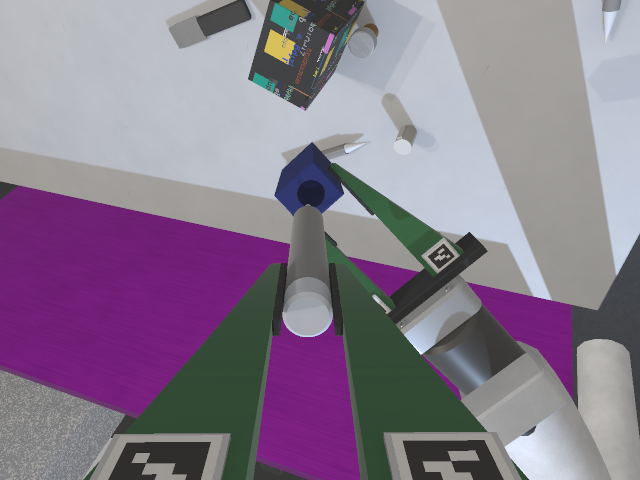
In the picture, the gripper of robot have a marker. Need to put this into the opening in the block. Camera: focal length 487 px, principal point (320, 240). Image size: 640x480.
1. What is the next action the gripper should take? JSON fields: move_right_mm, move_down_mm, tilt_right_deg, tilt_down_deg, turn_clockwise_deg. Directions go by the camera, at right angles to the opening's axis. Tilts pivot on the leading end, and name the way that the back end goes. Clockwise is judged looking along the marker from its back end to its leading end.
{"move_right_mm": 1.5, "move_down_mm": -5.4, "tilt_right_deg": 0, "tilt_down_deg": 0, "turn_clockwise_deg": 0}
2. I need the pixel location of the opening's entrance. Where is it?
(311, 193)
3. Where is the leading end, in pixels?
(308, 205)
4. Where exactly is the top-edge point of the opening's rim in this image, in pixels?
(311, 180)
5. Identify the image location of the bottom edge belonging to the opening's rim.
(311, 207)
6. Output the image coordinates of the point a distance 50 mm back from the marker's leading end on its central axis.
(308, 236)
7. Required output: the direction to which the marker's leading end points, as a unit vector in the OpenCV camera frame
[-0.02, -0.31, 0.95]
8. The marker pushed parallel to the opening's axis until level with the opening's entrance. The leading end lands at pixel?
(308, 204)
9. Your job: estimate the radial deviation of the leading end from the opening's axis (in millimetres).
5.6 mm
